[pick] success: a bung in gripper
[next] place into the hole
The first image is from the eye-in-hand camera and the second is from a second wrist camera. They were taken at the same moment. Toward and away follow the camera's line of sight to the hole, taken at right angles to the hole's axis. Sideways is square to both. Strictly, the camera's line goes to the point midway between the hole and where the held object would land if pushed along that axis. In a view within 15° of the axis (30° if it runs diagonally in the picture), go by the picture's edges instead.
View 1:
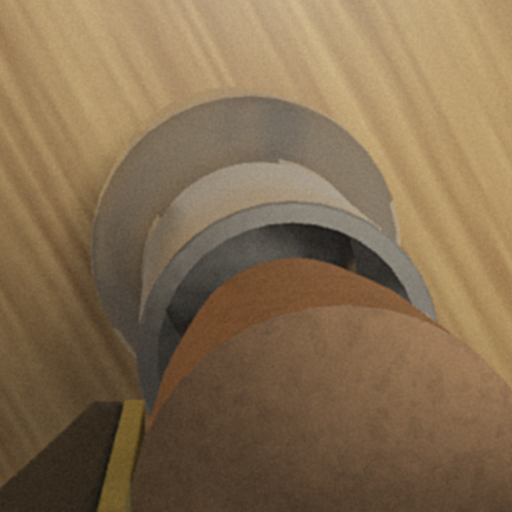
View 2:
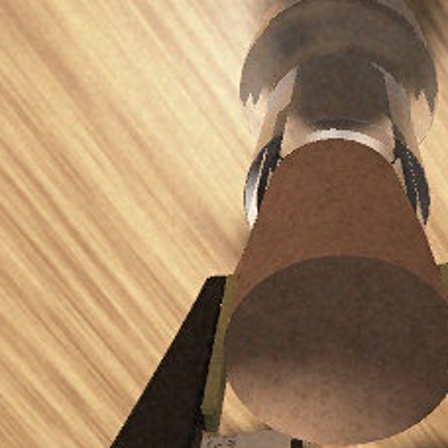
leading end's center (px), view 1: (293, 368)
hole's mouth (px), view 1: (290, 353)
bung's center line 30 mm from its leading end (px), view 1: (324, 463)
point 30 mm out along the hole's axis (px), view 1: (331, 454)
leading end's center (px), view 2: (334, 199)
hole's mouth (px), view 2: (336, 203)
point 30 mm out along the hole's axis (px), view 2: (334, 300)
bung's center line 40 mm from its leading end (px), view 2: (341, 350)
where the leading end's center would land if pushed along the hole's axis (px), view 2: (334, 196)
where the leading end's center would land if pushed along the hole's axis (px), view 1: (292, 366)
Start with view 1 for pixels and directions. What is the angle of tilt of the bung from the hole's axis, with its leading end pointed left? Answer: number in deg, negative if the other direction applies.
-1.2
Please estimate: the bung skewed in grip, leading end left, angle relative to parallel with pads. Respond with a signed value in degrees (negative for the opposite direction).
0.0
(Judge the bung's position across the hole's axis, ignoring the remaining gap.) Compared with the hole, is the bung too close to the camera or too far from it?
Too far
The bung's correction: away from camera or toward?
Toward the camera.
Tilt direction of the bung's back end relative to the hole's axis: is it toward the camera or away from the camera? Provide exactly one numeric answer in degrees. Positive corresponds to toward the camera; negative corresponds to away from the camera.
3.2
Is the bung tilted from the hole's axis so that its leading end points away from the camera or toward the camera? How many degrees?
away, 3.2°
